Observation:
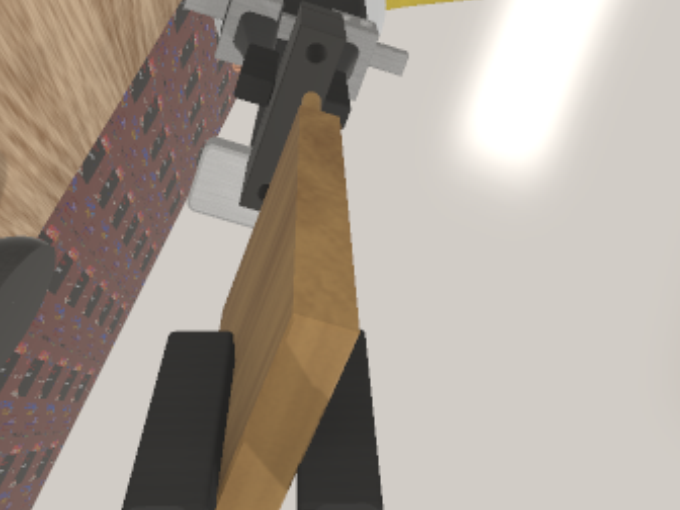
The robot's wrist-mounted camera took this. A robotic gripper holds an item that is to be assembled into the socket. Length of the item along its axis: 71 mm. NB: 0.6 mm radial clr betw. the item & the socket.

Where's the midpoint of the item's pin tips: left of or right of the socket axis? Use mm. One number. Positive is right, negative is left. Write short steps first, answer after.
Tip at (281, 176), socket at (290, 125)
Gap along the axis ≈ 19.0 mm
Pushed straight in, it lands at (285, 138)
Its miss has a component of 4.8 px left
Scale that way ≈ 3.93 px/mm
Offset = 4.8 / 3.93 = 1.2 mm
Final answer: -1.2
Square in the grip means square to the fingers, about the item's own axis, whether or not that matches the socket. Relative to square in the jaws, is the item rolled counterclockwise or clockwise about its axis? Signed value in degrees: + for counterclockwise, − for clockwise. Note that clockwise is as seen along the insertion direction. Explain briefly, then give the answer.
Across its tip, its midline runs from (273, 174) to (289, 179)
Square in the fingers, that would run from (273, 176) to (290, 176)
So it's rolled about 20° clockwise
Final answer: -20
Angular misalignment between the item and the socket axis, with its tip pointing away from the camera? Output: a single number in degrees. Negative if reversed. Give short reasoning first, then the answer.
If it were straight, the item would be seen about 30° from end-on
It's seen about 31° from end-on
Its rear end leans 31 - 30 = 1° farther from the camera, so its tip points closer to the camera
Final answer: -1
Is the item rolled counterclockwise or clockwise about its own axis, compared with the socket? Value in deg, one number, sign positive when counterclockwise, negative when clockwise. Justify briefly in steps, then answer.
Across its tip, its midline runs from (273, 174) to (289, 179)
Matched to the socket, that would run from (273, 174) to (290, 179)
So it's rolled about 1° clockwise
Final answer: -1
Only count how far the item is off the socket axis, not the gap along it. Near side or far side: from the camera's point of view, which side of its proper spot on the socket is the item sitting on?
Far side
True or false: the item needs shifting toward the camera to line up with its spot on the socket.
True
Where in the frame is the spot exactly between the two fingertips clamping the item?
(267, 347)
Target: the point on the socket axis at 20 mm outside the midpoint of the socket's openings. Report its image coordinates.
(288, 164)
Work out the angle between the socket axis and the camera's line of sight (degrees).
25
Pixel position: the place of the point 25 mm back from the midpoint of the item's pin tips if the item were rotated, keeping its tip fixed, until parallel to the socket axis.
(276, 243)
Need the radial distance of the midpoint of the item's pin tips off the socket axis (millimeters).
4.0
